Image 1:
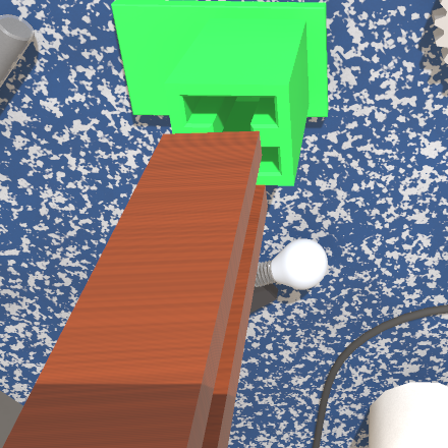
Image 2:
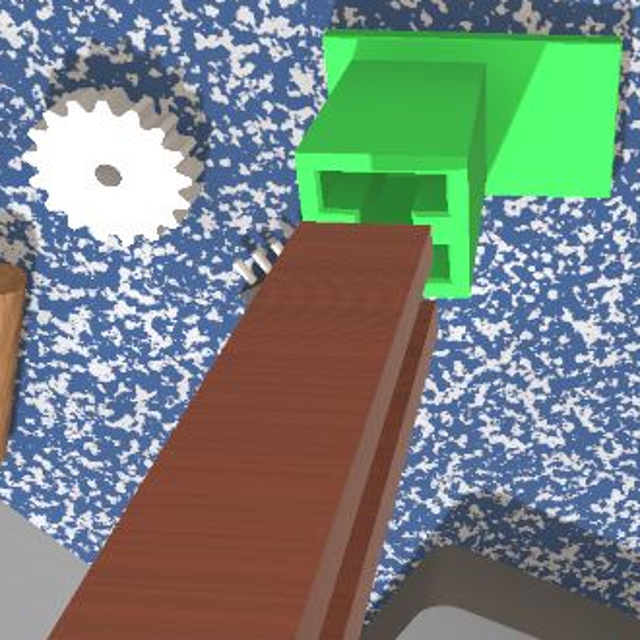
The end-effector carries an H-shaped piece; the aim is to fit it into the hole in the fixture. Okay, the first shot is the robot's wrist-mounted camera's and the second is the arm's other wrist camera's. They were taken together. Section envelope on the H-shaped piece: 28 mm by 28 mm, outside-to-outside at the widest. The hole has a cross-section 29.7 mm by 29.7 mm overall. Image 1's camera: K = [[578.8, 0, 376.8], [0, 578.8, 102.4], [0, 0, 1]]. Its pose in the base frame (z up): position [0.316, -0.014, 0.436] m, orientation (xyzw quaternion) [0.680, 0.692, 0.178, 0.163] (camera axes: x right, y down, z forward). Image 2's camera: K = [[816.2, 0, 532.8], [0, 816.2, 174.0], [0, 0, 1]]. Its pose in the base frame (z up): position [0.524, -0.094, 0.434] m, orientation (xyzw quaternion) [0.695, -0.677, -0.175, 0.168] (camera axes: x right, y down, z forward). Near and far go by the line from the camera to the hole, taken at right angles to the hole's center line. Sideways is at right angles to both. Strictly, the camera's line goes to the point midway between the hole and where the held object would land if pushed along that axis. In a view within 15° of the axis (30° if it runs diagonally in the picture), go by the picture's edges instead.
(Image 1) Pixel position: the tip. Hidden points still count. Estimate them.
(218, 169)
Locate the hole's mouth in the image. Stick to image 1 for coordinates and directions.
(232, 137)
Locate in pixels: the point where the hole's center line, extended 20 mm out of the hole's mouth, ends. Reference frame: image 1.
(218, 171)
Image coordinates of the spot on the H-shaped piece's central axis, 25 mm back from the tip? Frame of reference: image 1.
(201, 222)
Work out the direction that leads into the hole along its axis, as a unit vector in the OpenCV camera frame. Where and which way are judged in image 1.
[-0.02, -0.47, 0.88]
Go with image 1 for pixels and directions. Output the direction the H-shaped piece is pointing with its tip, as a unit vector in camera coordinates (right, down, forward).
[-0.06, -0.47, 0.88]
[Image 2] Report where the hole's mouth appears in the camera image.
(386, 228)
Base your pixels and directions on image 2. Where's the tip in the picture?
(372, 274)
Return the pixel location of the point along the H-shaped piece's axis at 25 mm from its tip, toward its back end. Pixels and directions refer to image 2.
(342, 349)
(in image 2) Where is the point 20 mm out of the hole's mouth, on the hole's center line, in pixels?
(370, 277)
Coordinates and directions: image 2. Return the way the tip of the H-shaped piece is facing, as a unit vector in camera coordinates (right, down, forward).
[0.06, -0.47, 0.88]
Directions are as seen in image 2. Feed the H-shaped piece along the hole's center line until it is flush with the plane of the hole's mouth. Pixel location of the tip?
(387, 228)
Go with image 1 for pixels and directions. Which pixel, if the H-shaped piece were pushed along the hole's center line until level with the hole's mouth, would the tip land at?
(231, 137)
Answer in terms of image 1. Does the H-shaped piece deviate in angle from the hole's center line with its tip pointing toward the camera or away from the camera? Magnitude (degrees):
1° away
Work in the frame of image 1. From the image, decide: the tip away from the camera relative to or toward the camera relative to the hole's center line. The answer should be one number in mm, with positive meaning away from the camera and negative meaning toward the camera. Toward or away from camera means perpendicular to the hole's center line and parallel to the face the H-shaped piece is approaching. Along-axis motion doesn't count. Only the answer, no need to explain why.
0.2
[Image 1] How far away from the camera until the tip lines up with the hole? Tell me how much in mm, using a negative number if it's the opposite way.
-0.2
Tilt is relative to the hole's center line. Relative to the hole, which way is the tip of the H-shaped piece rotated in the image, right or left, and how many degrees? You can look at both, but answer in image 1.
Left, 2 degrees
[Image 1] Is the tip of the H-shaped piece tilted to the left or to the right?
The tip is tilted to the left.
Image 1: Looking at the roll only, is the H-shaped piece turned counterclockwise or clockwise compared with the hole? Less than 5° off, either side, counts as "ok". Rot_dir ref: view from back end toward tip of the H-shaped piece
ok
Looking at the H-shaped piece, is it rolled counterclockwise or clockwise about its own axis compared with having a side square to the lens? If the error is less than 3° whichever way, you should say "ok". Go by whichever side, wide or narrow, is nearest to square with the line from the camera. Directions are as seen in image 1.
Counterclockwise
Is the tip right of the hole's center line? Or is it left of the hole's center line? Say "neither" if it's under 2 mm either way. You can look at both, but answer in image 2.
neither
